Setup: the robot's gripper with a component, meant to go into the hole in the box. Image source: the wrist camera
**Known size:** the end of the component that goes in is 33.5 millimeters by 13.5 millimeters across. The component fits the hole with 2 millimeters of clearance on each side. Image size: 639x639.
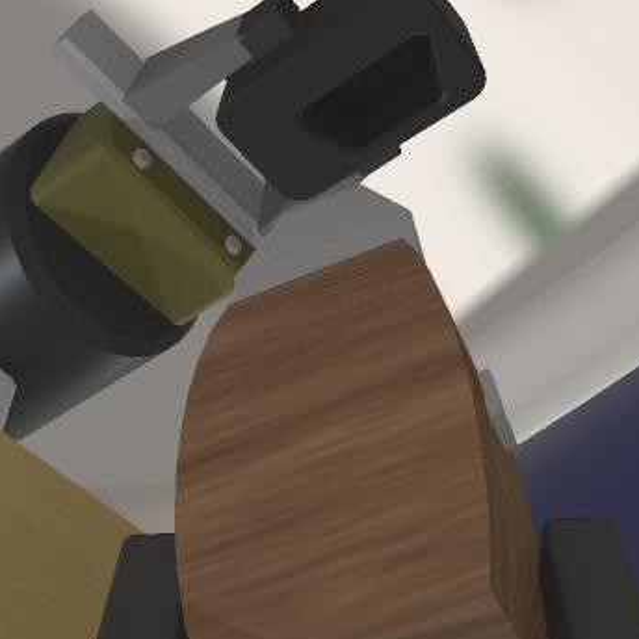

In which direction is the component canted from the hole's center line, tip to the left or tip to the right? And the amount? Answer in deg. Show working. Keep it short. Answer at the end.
Tip at (327, 212)
50 mm back along its center line: (361, 488)
If it were straight, that would be at (320, 482)
The difference has a component of 40.7 px to the right
At about 7.82 px/mm, that's 40.7 / 7.82 = 5.2 mm
Its rear end leans asin(5.2 / 50) = 6° that way, so its tip points to the left
=> 6° left

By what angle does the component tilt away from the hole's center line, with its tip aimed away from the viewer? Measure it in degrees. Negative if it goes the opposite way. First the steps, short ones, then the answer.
If it were straight, the component would be seen about 40° from end-on
It's seen about 42° from end-on
Its rear end leans 42 - 40 = 2° away from the viewer, so its tip points toward the viewer
=> -2

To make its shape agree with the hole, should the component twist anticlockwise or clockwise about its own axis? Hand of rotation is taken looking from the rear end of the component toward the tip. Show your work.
Across its tip, its midline runs from (288, 228) to (367, 196)
Matched to the hole, that would run from (294, 235) to (362, 189)
So it's rolled about 15° clockwise
=> anticlockwise

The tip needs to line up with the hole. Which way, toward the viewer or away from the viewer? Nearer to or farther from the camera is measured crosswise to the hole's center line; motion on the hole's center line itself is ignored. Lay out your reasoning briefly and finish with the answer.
Tip at (327, 212), hole at (379, 101)
Gap along the axis ≈ 27.6 mm
Pushed straight in, it lands at (330, 132)
Its miss has a component of 29.8 px away from the viewer
Scale that way ≈ 3.64 px/mm
Offset = 29.8 / 3.64 = 8.2 mm
=> toward
